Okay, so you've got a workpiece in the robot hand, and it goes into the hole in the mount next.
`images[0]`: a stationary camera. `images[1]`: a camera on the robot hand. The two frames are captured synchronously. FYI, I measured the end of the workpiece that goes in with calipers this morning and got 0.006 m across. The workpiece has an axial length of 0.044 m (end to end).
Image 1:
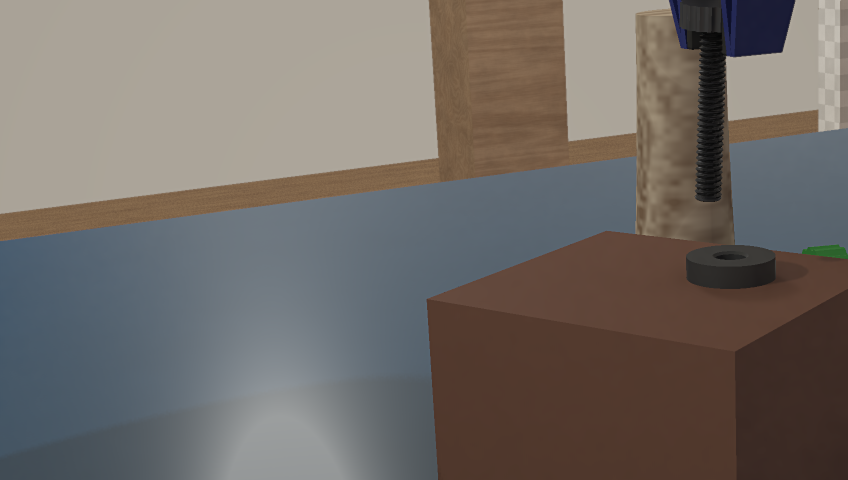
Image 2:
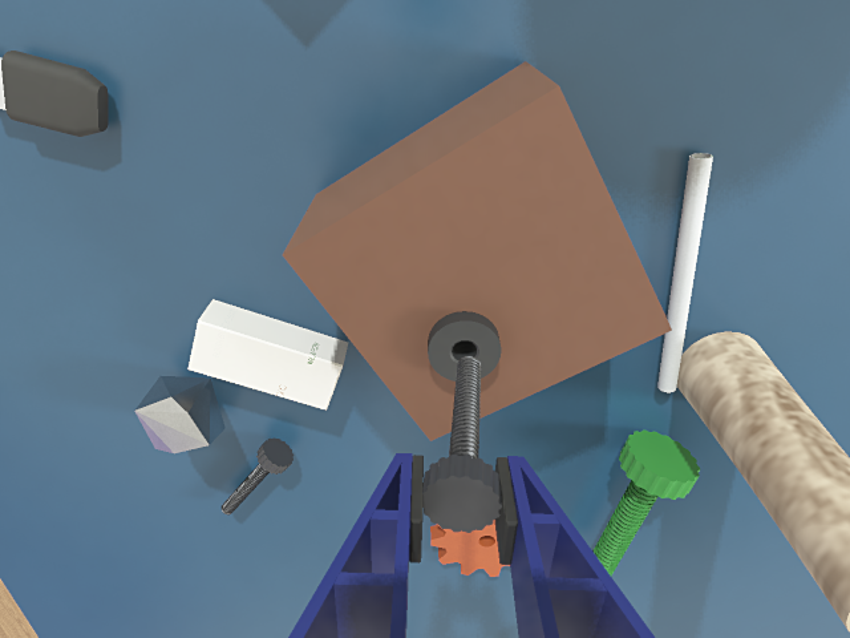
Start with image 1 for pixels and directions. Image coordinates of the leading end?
(708, 198)
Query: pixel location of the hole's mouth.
(730, 255)
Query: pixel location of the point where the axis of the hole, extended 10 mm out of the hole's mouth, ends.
(729, 212)
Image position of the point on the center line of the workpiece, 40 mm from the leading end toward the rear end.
(714, 18)
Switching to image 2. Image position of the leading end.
(469, 365)
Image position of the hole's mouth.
(464, 352)
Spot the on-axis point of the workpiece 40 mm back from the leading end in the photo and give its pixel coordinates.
(461, 490)
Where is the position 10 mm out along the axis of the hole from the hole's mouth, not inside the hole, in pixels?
(466, 374)
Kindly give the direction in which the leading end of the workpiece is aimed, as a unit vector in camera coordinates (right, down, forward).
[0.10, -0.50, 0.86]
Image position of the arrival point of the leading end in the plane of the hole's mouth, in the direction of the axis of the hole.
(466, 335)
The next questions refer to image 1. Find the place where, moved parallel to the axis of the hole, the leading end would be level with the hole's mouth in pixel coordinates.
(709, 258)
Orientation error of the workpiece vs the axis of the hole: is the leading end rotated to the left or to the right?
Left
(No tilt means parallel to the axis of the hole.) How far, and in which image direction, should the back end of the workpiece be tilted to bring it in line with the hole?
3° to the left
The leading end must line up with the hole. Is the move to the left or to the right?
Right
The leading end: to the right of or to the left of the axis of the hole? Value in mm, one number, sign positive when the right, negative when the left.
-4.7
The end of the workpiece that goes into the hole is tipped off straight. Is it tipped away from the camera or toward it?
away
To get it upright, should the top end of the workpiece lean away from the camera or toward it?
away
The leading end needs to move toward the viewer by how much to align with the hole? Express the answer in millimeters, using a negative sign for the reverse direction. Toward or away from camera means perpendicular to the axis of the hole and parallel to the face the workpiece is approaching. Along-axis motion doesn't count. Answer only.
-2.3
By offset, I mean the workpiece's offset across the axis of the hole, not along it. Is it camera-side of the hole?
Yes.
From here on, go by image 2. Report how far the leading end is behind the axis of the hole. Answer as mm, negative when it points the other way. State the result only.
-5.2
